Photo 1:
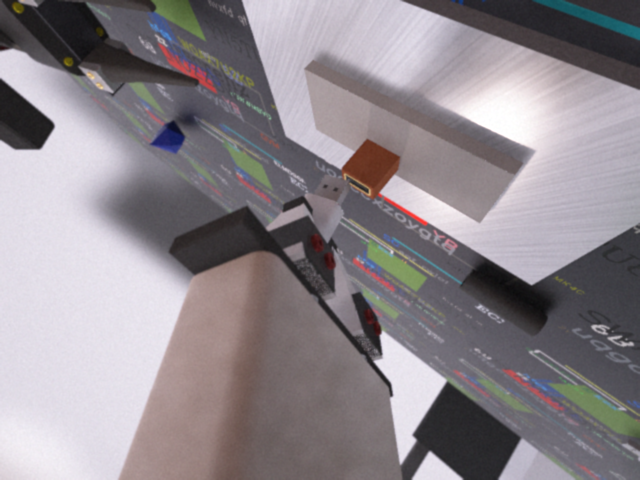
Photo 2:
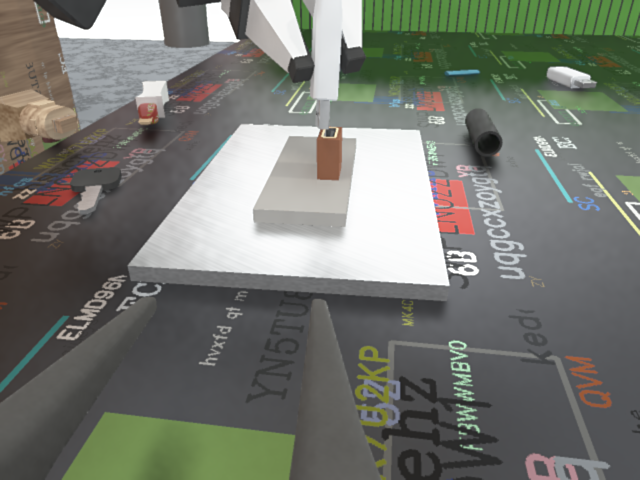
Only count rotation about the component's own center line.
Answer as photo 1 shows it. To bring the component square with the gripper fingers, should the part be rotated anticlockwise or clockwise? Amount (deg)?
Anticlockwise, 18°

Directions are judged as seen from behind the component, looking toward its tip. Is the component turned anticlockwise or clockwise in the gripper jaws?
Clockwise

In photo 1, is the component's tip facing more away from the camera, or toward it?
Away
